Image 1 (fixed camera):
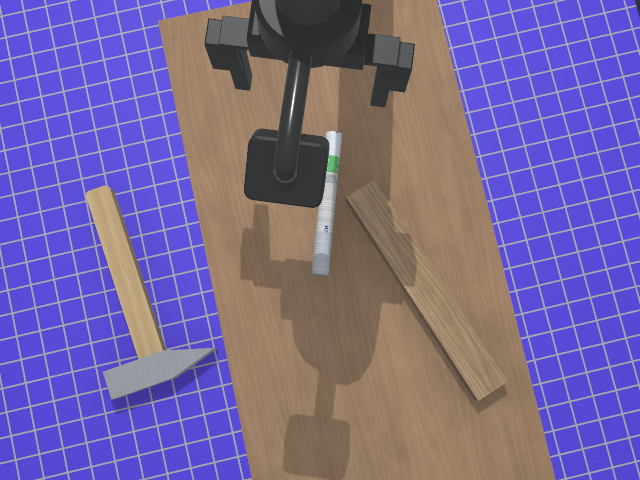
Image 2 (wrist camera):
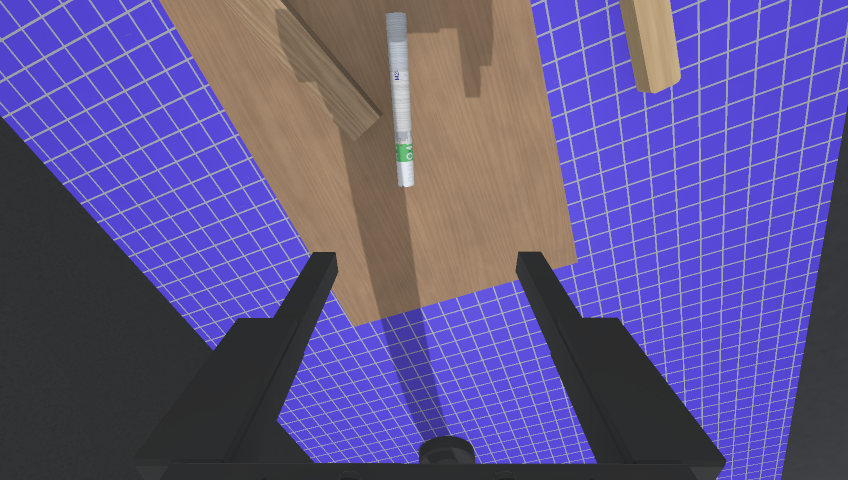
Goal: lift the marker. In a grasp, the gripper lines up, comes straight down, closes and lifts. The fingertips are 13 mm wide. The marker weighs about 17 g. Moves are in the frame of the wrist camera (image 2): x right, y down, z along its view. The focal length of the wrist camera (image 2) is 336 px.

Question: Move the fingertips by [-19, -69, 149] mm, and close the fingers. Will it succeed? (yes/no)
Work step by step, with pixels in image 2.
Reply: Open fingertips: [356, 181] and [455, 181]
Their height above the table: 6 mm
Way in: clear.
The fingers overlap it by 10 mm from their tips.
Width at the pads: 15 mm
Once gripped, the pads press on it head-on.
Weight: about 17 g
Center of mass: [401, 107], 68 mm horizontally from the middle of where it's gripped
The pads can hold that.
Answer: yes

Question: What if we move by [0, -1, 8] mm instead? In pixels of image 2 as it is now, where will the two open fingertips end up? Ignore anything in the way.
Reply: [341, 258] and [512, 258]

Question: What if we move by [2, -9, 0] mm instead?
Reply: [341, 245] and [520, 244]

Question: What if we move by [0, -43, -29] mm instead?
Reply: [321, 171] and [533, 170]

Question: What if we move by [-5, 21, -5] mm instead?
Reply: [325, 300] and [508, 300]
